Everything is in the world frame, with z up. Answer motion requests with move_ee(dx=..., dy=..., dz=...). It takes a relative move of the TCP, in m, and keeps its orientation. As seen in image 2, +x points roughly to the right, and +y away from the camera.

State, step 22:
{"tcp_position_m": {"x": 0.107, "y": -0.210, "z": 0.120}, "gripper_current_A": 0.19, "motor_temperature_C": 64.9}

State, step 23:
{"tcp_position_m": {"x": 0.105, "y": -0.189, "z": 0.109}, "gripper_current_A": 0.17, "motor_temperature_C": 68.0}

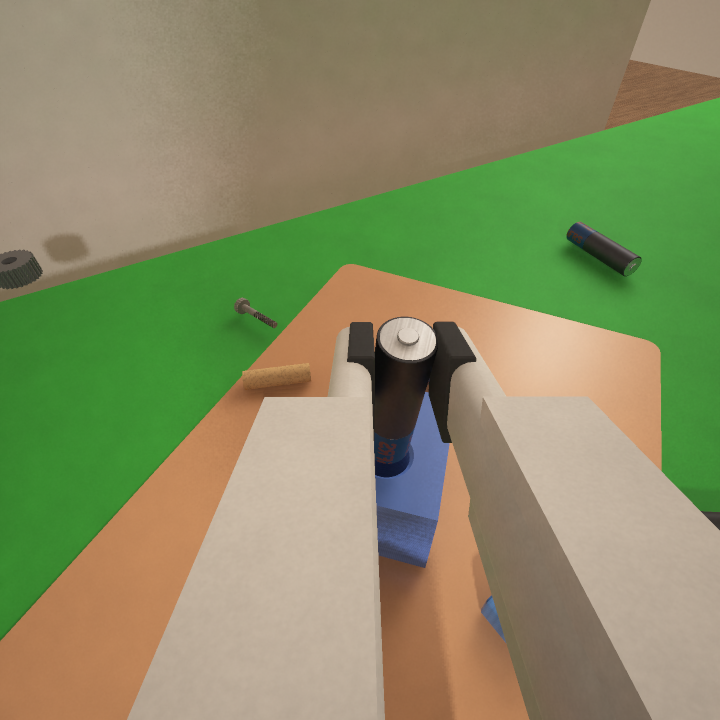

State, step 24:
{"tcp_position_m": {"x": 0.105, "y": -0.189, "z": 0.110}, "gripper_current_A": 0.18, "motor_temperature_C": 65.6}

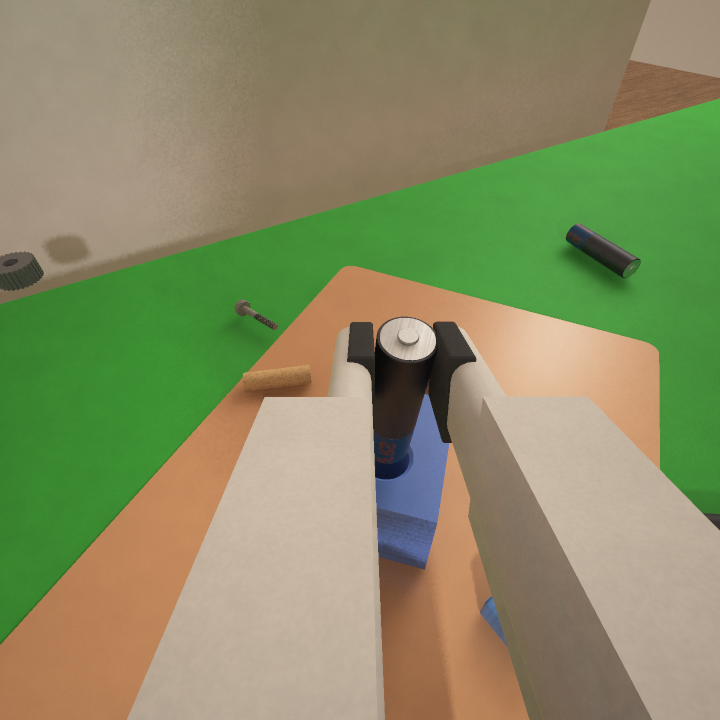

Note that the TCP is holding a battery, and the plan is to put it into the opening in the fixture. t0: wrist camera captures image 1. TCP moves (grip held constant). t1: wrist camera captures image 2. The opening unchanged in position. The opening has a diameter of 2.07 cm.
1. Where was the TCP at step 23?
{"x": 0.105, "y": -0.189, "z": 0.109}

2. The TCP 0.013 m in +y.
move_ee(dx=0.000, dy=0.013, dz=0.000)
